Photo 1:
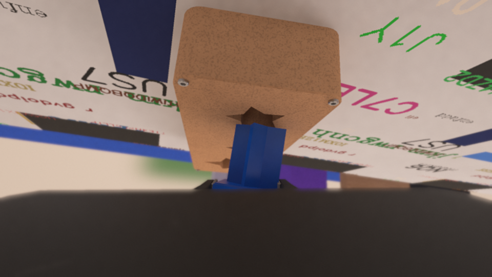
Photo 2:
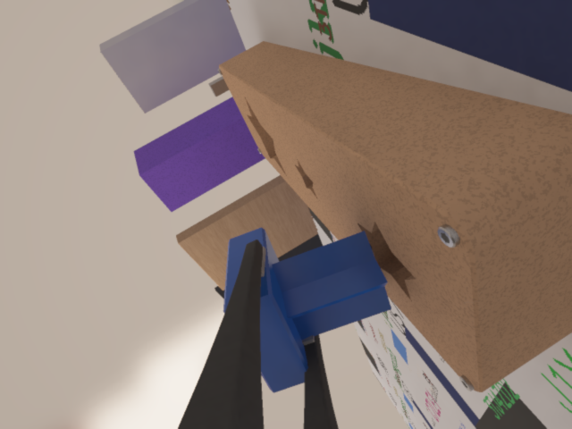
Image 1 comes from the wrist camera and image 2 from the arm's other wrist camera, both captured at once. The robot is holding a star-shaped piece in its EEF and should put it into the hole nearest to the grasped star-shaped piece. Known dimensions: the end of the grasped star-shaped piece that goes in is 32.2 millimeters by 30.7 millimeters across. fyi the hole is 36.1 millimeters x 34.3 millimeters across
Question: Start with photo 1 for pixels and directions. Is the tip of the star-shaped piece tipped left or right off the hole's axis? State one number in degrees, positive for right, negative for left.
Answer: 6

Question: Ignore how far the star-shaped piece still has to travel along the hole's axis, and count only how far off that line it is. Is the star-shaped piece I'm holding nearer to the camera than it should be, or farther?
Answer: It's farther than it should be.

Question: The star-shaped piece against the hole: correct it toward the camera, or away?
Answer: toward the camera

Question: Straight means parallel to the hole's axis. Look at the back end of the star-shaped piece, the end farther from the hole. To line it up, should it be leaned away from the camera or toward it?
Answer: Toward it

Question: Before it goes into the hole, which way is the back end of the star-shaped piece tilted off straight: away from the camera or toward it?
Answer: The back end is tilted 11° away from the camera.

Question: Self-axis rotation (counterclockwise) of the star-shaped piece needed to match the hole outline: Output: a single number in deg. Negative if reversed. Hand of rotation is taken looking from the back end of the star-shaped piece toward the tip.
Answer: -10
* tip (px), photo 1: [262, 128]
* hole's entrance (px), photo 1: [255, 119]
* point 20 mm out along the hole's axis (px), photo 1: [253, 150]
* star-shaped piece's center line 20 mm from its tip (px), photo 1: [257, 159]
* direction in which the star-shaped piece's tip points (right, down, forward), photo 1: [0.16, -0.98, 0.10]
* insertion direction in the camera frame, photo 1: [0.07, -0.95, 0.30]
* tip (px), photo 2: [374, 266]
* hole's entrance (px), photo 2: [385, 257]
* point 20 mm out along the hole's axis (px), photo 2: [339, 285]
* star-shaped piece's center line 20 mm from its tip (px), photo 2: [325, 283]
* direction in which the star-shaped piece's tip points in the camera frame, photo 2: [0.94, -0.35, -0.06]
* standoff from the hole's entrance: 3.8 mm
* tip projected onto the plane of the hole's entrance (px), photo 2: [383, 261]
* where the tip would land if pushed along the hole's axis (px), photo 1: [263, 122]

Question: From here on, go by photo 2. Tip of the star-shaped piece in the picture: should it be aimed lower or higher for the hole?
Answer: higher
